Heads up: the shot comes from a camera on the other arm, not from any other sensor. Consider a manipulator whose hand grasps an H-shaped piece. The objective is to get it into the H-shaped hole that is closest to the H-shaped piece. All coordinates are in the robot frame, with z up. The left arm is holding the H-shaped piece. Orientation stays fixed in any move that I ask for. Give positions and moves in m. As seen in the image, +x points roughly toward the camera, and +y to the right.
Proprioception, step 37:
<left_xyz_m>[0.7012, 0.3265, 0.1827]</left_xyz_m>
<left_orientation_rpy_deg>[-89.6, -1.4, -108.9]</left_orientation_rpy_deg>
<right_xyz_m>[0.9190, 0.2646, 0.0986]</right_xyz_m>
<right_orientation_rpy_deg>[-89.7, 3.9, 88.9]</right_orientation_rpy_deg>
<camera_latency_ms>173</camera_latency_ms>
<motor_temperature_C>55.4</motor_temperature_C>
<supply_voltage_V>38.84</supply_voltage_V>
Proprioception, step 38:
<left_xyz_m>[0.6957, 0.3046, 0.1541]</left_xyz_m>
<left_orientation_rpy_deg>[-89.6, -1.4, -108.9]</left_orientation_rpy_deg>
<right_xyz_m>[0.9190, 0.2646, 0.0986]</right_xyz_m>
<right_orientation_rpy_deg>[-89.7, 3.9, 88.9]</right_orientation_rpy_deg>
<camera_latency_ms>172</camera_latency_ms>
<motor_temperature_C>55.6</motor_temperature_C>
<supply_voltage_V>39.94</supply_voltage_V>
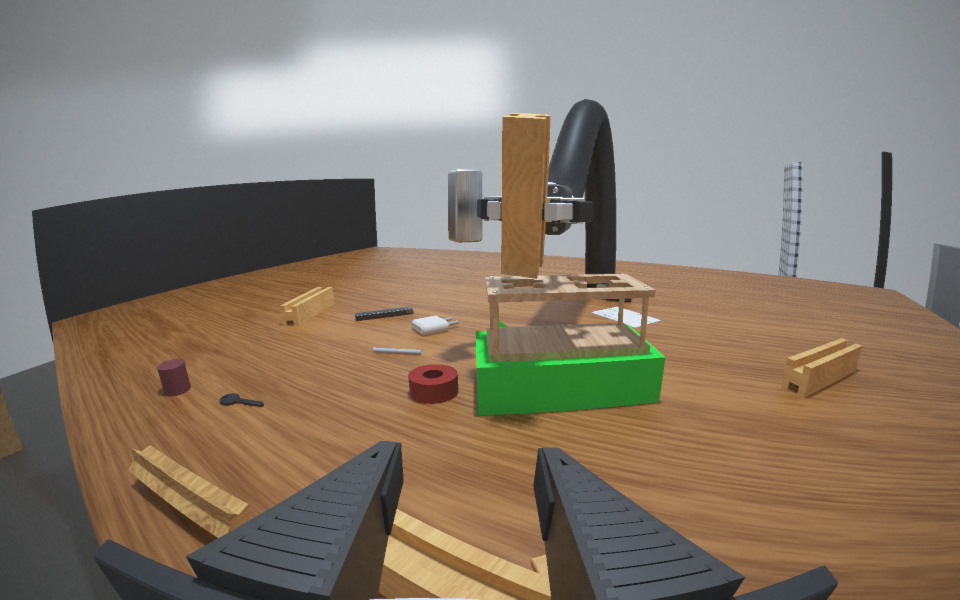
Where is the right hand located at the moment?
[0.9190, 0.2646, 0.0986]
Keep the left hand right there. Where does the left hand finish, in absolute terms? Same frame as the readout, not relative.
[0.6957, 0.3046, 0.1541]
